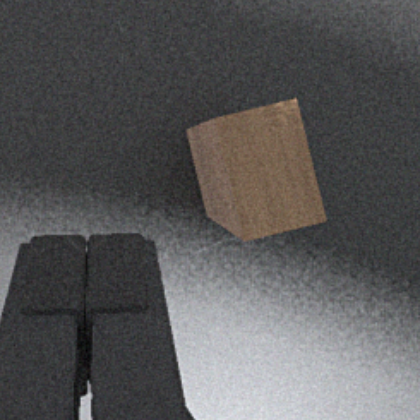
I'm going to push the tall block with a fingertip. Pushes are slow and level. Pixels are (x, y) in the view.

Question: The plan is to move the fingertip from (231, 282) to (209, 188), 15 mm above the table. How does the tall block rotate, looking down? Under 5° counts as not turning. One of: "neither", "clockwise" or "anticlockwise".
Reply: clockwise
